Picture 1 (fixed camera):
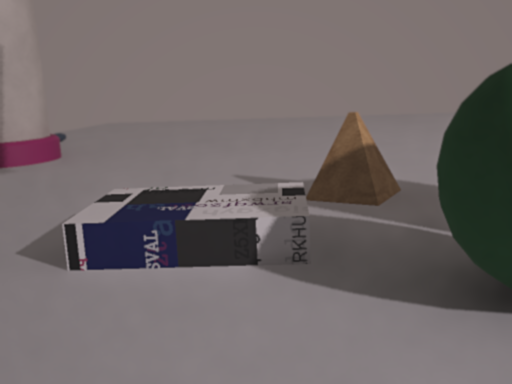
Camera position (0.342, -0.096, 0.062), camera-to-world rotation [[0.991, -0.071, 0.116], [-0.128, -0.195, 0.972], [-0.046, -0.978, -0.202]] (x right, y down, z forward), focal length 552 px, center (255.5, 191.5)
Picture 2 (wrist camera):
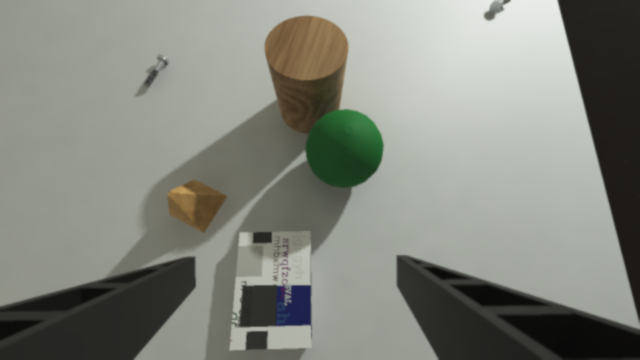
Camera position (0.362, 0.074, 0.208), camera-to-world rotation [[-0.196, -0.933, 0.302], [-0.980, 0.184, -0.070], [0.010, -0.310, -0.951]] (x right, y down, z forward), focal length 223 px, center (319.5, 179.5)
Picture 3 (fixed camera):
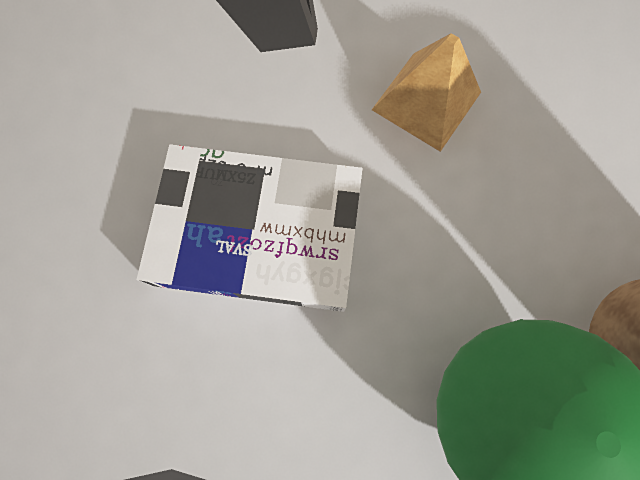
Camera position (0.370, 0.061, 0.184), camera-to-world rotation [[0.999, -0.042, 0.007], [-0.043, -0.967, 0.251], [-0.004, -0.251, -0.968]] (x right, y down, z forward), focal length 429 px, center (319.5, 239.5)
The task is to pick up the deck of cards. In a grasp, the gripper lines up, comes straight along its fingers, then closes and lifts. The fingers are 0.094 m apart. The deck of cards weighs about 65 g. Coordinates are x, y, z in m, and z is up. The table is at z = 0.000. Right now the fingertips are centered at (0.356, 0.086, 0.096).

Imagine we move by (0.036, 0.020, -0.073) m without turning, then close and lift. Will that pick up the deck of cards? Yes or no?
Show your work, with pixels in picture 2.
Open fingertips: (215, 222) and (329, 222)
Their height above the table: 0.023 m
Way in: clear.
Between the pads: nothing. They close 0.011 m to the side of it.
Answer: No

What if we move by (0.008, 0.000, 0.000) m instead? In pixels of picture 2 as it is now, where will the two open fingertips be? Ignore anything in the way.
(195, 254) and (391, 252)

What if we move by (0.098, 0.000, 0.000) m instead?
(191, 99) and (347, 99)

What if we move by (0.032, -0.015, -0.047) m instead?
(250, 214) and (381, 213)

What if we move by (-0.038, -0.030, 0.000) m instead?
(270, 351) and (490, 348)

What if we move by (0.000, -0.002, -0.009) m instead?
(209, 269) and (393, 267)

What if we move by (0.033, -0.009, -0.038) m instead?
(237, 213) and (375, 212)
